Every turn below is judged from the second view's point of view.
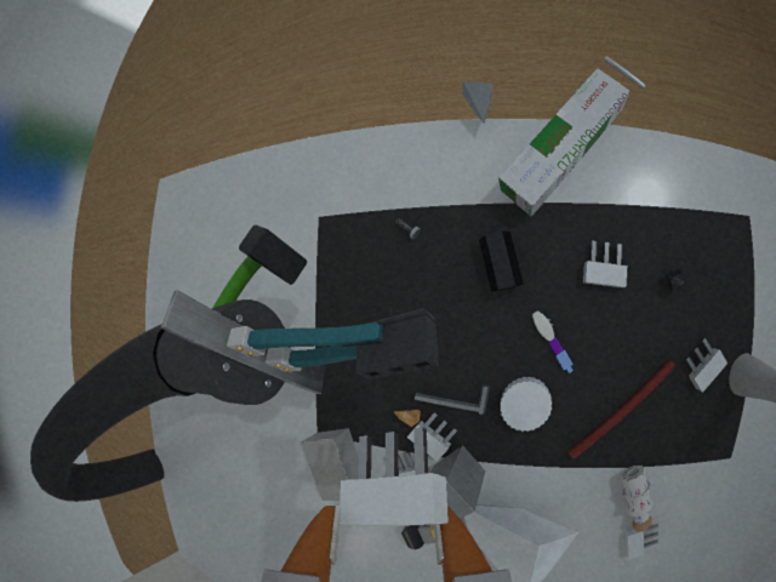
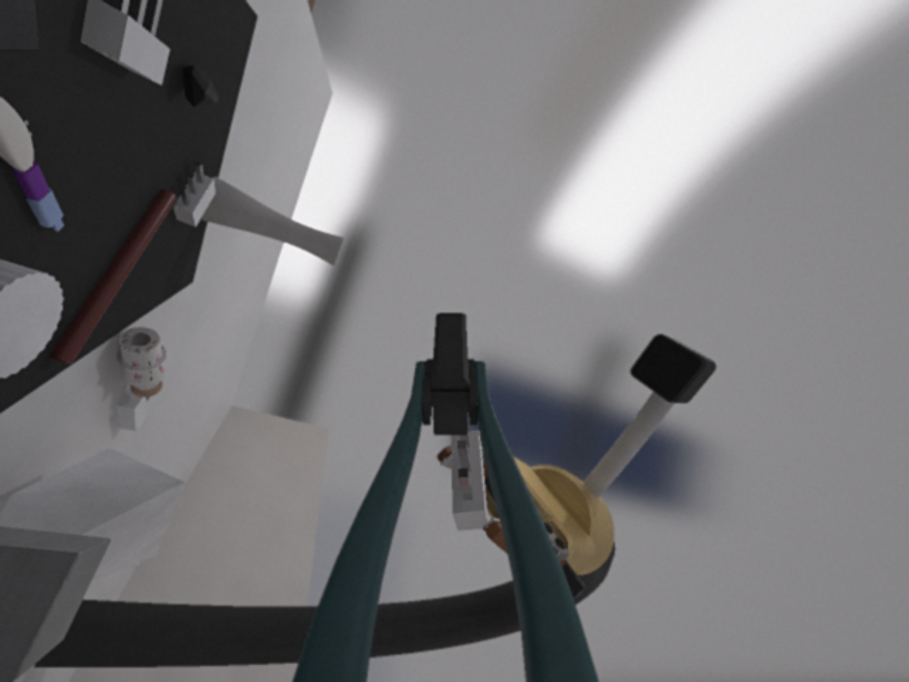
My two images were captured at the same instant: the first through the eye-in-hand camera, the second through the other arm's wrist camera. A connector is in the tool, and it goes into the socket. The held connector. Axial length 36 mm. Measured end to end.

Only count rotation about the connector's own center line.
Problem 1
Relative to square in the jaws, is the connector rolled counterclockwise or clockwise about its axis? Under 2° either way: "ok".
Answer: clockwise
